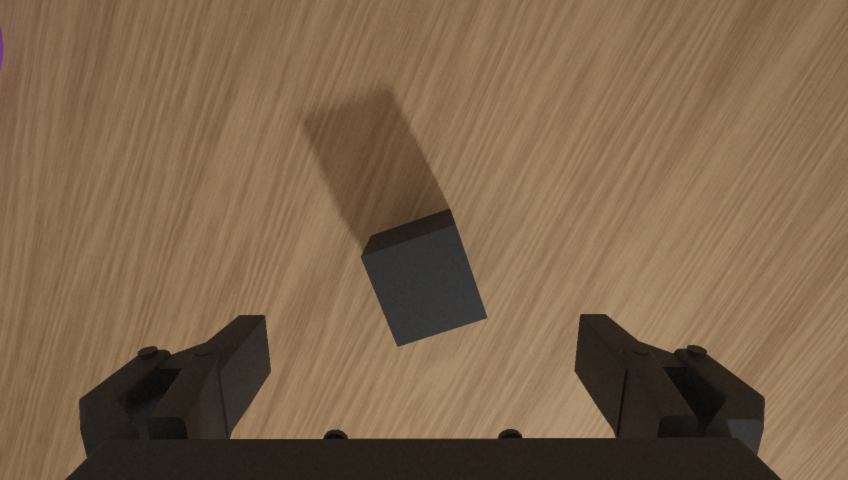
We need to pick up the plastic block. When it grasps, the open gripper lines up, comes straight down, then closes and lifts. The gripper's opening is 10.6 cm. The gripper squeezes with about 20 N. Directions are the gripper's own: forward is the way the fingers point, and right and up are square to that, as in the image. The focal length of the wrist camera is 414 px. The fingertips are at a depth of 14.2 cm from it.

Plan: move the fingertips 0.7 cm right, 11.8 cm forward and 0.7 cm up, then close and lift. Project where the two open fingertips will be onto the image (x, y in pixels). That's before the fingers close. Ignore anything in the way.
[348, 237] and [520, 237]

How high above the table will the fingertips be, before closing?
0.9 cm

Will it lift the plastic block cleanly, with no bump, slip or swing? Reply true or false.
true
